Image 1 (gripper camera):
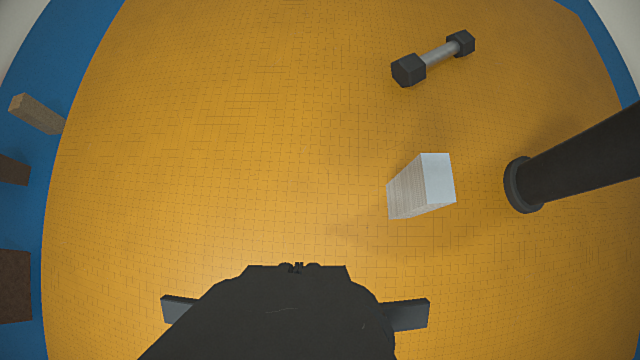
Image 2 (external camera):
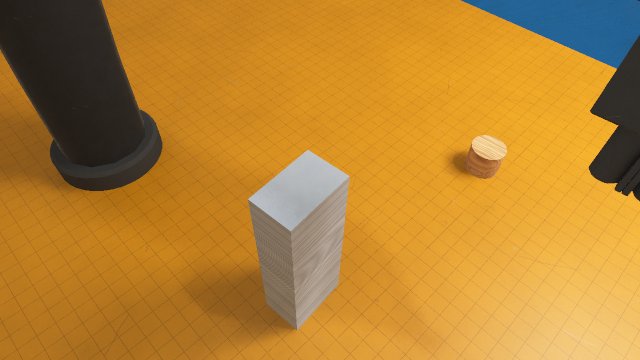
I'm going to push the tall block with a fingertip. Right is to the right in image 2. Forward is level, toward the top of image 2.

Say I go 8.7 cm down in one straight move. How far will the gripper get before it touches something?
All the way
